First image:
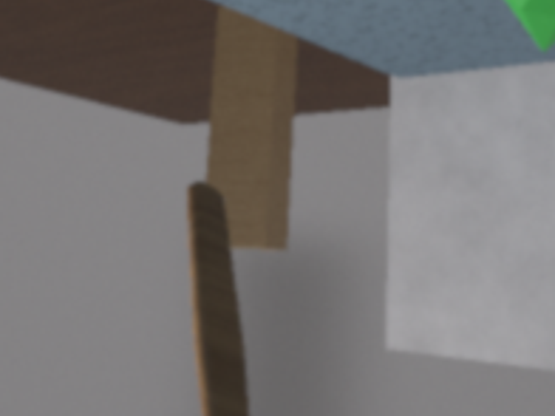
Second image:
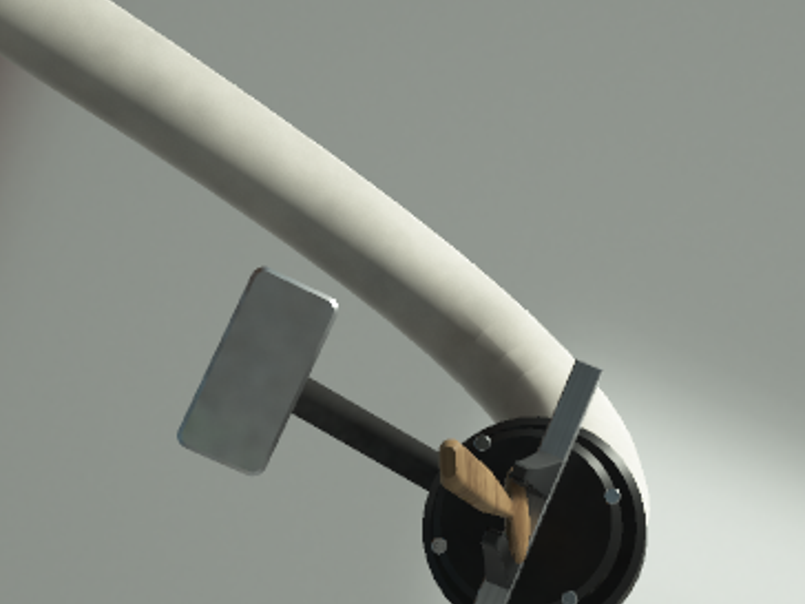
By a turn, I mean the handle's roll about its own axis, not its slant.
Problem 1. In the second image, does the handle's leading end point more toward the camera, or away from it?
toward

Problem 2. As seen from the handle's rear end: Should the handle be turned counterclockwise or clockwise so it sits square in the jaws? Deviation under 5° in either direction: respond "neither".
counterclockwise

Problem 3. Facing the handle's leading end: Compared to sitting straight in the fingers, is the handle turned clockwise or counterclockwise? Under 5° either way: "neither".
counterclockwise

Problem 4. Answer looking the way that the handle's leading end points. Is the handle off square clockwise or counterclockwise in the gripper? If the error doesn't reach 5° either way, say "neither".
clockwise

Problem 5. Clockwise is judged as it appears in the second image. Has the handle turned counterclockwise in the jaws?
yes
